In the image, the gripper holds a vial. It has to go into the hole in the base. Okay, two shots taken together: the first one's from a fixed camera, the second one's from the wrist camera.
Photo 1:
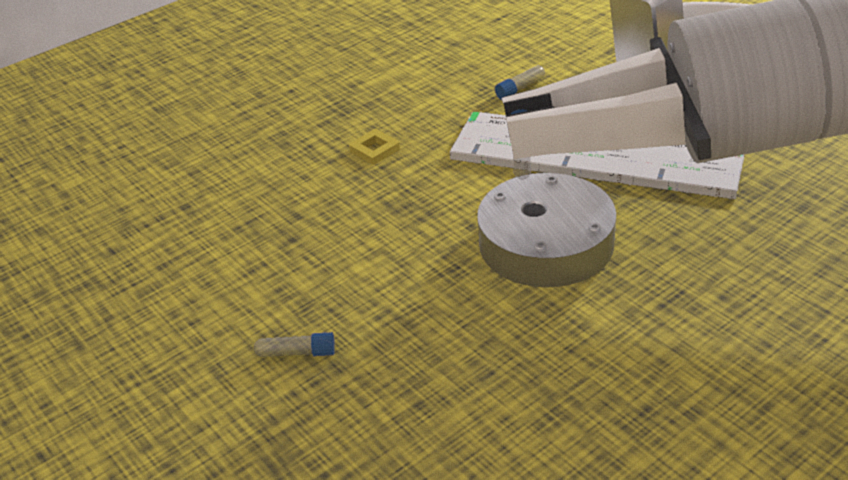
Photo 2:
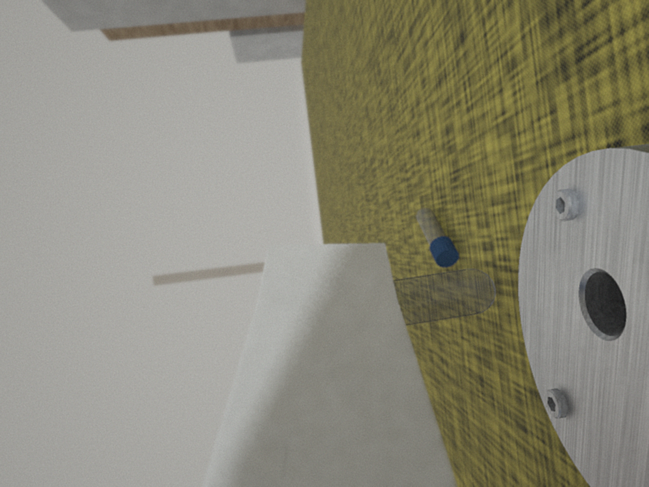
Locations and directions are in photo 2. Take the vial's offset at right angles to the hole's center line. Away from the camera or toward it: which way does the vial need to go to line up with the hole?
toward
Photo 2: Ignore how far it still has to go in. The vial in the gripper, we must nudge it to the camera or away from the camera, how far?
To the camera, 2 mm.
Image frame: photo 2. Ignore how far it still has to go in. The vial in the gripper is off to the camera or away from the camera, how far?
Away from the camera, 2 mm.
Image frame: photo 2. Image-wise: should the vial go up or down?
Down
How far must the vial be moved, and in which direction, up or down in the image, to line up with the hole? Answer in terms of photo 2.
6 mm down
